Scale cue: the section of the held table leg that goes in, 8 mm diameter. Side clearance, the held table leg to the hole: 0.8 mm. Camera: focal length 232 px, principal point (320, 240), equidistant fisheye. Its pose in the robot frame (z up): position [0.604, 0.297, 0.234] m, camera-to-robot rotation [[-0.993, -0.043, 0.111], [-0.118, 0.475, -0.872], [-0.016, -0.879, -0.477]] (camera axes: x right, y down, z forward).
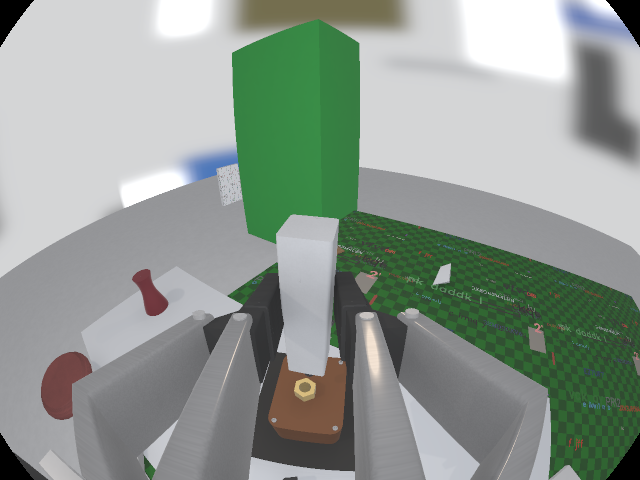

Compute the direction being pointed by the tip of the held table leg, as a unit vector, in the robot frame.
[0.04, 0.01, -1.00]
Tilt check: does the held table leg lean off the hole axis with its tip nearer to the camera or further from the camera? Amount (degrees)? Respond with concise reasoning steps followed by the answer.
If it were straight, the held table leg would be seen about 29° from end-on
It's seen about 29° from end-on
Its tail end leans 29 - 29 = 0°
So: 0°
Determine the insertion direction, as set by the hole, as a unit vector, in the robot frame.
[0.00, 0.00, -1.00]
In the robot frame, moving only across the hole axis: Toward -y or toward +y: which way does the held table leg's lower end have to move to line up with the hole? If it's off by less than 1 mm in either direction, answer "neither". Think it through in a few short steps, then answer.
Move to the right ≈ -5.1 mm, along [-0.97, -0.26, 0.00]
Move further from the camera ≈ -3.1 mm, along [0.26, -0.97, 0.00]
y: -5.1 × -0.26 + -3.1 × -0.97 = 4.3 mm
So: +y
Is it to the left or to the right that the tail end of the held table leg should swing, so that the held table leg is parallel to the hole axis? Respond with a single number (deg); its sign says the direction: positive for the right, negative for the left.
-3
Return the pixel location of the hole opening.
(304, 387)
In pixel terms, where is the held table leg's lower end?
(309, 372)
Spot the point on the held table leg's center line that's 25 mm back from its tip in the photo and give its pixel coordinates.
(309, 354)
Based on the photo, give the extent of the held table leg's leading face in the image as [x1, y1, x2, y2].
[304, 368, 314, 376]
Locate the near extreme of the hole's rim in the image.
(305, 392)
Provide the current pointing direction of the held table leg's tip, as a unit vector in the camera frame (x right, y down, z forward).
[-0.03, 0.88, 0.47]
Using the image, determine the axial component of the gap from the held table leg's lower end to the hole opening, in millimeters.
18.9
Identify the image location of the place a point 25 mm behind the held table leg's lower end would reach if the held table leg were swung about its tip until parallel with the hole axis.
(307, 354)
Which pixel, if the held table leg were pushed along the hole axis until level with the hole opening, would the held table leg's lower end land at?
(310, 383)
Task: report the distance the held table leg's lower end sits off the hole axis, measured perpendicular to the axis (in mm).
6.0
